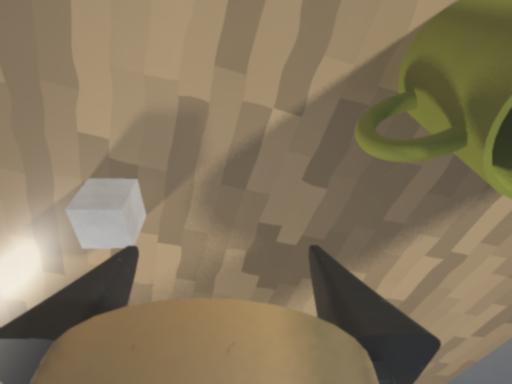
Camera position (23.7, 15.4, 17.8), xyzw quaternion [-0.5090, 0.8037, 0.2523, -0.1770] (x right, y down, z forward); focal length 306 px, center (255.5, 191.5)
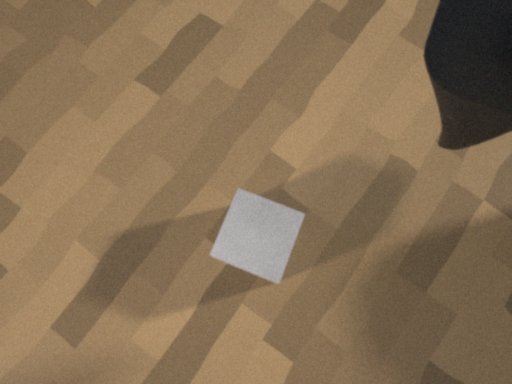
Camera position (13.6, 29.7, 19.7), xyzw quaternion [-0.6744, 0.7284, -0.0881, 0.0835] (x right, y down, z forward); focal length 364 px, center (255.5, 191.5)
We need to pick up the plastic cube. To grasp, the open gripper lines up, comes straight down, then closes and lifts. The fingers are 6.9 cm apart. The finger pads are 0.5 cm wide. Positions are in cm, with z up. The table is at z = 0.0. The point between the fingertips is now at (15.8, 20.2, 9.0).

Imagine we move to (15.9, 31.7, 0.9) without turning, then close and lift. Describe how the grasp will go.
A finger hits the plastic cube on the way in.

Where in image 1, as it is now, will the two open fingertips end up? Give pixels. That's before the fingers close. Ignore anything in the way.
(36, 214) and (136, 214)
